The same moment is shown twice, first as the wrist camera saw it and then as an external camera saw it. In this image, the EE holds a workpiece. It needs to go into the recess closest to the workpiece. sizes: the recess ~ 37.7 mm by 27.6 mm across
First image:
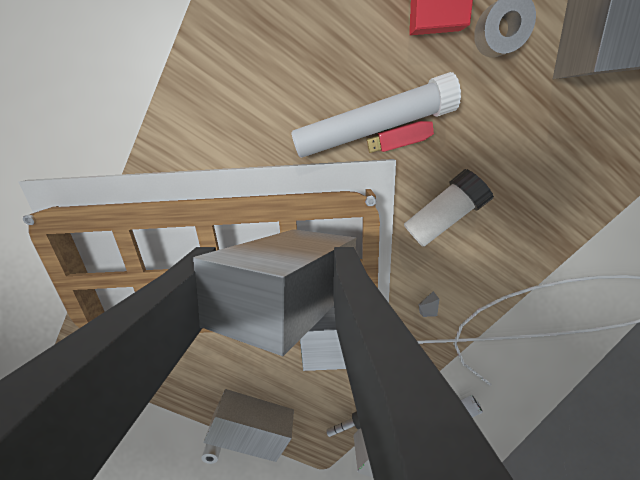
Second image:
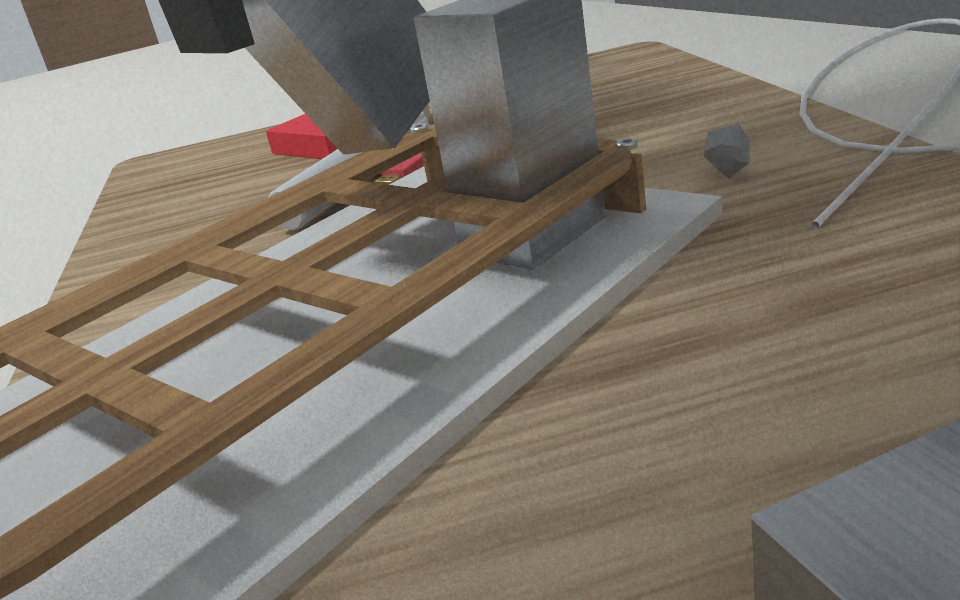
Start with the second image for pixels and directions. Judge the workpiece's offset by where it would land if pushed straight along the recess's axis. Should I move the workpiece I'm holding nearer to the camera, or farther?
I should move it farther.
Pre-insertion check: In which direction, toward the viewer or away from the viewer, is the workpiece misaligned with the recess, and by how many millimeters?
Toward the viewer, 4 mm
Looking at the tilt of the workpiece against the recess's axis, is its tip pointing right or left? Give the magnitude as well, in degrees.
26.8° right
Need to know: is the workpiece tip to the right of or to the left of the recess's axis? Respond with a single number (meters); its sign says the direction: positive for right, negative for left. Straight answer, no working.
-0.003
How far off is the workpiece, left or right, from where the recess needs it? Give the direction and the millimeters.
3 mm left
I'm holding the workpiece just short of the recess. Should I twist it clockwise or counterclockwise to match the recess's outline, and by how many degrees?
Counterclockwise, 3.1 degrees.
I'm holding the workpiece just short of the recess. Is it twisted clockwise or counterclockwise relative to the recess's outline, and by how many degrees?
Clockwise, 3.1 degrees.
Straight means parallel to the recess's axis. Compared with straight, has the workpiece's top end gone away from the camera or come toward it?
Toward
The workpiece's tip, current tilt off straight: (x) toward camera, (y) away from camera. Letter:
y
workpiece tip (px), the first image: (322, 256)
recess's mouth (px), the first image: (330, 241)
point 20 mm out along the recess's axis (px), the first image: (332, 257)
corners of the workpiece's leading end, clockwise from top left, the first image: (293, 229), (356, 237), (353, 286), (292, 273)
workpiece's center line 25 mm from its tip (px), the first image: (298, 269)
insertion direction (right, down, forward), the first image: [-0.01, -0.39, 0.92]
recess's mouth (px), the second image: (424, 160)
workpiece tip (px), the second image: (402, 107)
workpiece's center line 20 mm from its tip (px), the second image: (356, 53)
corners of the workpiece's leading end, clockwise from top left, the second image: (408, 71), (461, 58), (395, 148), (344, 155)
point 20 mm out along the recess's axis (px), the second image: (410, 94)
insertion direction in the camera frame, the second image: [0.17, 0.88, 0.45]
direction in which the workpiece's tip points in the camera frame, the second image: [0.57, 0.62, 0.54]
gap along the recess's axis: 0.018 m
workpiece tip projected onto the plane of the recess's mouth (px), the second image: (414, 166)
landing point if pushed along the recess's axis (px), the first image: (321, 243)
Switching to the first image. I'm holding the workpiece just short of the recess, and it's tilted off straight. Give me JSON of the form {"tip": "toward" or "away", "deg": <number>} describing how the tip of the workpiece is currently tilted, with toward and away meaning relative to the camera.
{"tip": "away", "deg": 13.8}
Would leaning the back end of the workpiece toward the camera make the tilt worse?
Yes
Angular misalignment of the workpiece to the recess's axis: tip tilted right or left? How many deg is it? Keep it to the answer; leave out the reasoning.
24.8° right
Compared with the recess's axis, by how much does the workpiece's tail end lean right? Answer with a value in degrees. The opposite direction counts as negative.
-24.8
